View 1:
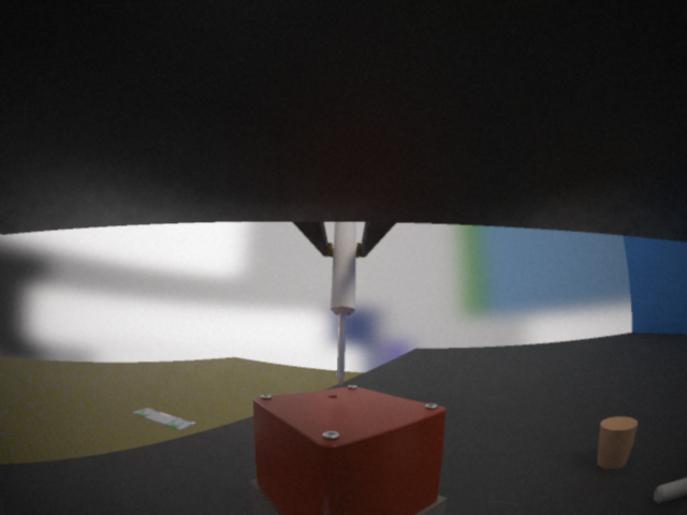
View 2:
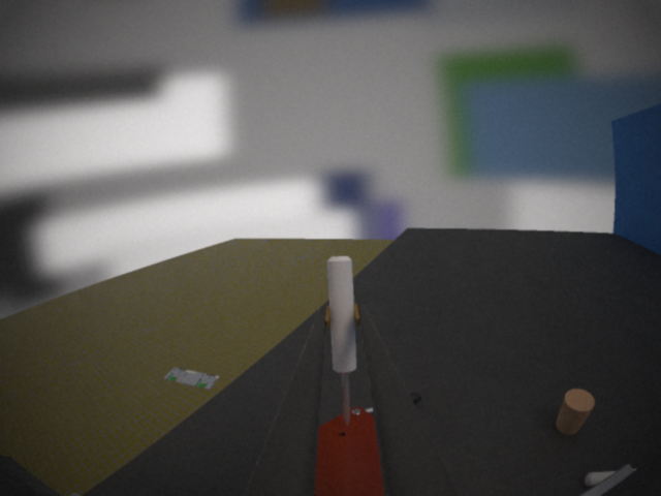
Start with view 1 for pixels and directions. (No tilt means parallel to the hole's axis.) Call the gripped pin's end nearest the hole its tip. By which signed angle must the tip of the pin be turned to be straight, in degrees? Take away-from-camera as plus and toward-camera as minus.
+13°

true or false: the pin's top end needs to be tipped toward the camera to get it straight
true

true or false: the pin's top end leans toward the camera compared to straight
false

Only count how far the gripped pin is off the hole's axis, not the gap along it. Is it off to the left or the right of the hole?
right

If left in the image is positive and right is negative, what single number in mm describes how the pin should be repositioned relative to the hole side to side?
+3.3 mm

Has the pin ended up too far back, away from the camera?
Yes

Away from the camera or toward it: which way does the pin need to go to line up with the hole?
toward
